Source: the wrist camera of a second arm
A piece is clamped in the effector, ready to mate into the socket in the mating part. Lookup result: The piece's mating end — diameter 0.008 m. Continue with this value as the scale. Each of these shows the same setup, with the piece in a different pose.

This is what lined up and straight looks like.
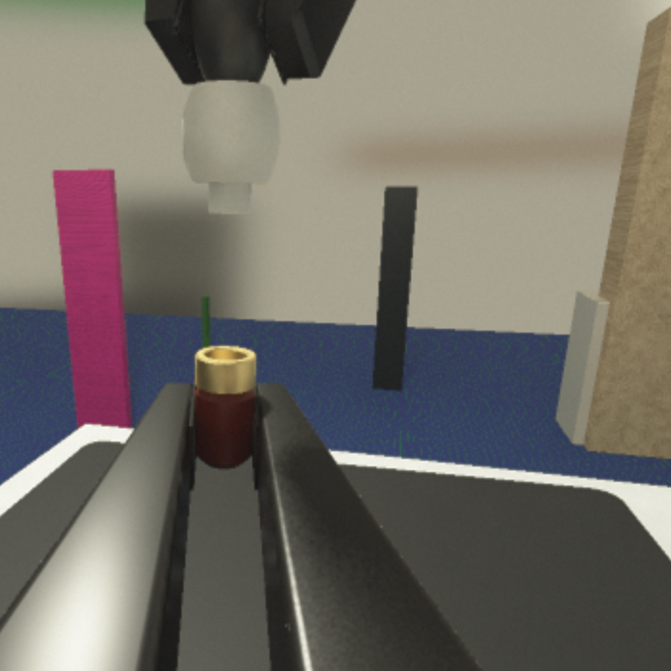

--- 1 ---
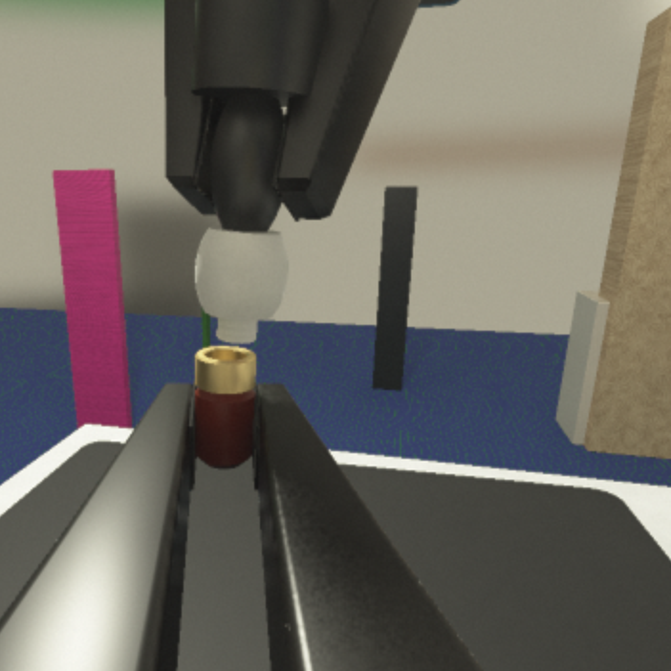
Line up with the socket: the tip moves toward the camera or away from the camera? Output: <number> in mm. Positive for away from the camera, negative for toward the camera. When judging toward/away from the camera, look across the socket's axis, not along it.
-0.4

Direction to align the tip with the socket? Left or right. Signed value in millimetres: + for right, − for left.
-2.1
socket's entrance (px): (226, 353)

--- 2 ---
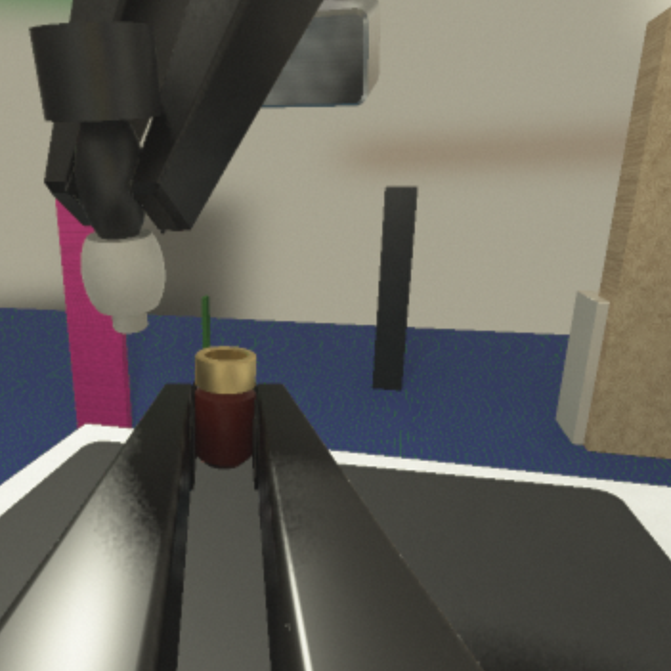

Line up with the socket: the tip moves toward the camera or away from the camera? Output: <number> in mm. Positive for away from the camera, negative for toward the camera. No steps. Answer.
-19.3

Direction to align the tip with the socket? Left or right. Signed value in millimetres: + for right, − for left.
20.6
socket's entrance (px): (226, 353)

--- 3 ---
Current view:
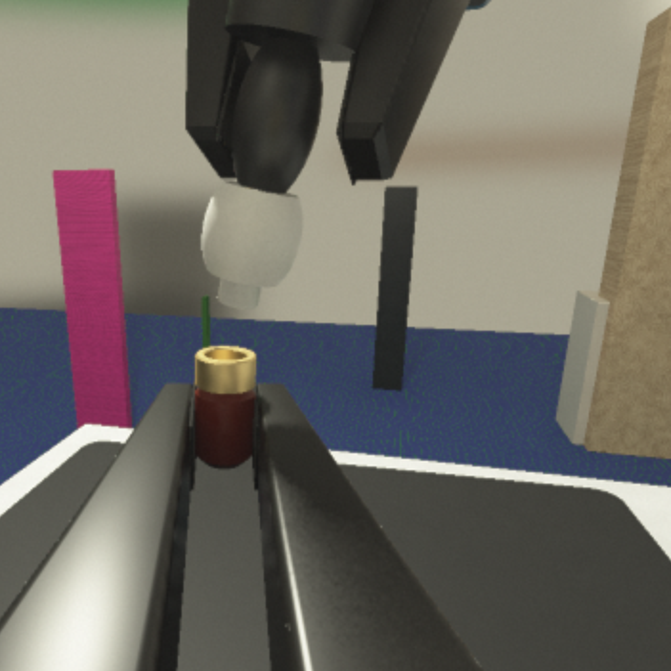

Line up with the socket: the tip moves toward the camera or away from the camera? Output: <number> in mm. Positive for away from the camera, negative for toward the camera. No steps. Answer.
3.3

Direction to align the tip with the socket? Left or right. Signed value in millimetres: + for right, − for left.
-1.9
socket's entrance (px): (226, 353)

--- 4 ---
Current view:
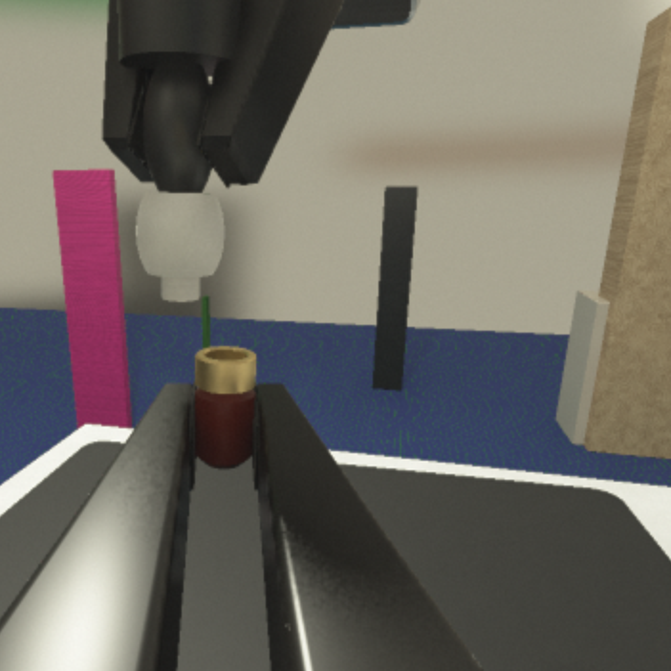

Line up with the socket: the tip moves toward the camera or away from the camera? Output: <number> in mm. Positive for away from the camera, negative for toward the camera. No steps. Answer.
-8.9

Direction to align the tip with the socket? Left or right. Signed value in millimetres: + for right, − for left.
9.6
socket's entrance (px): (226, 353)

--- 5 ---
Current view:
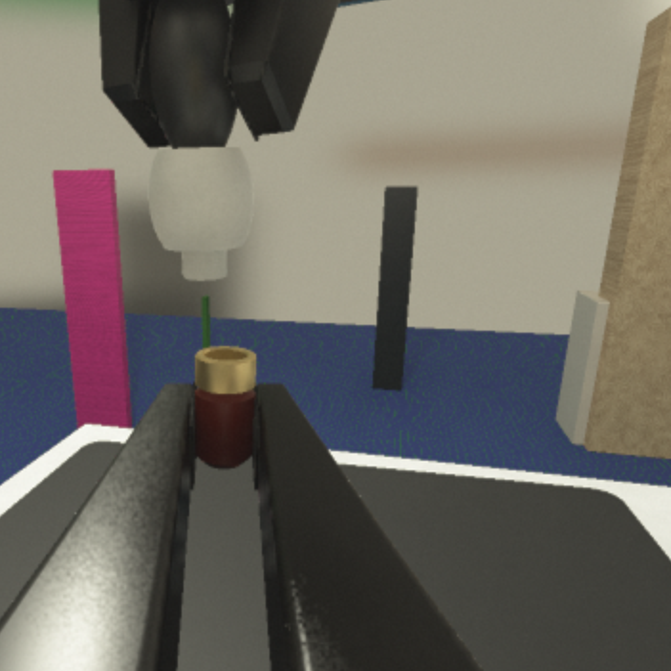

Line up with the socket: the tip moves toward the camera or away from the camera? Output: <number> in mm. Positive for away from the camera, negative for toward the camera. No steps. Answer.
8.3

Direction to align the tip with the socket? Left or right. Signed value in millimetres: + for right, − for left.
4.2
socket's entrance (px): (226, 353)
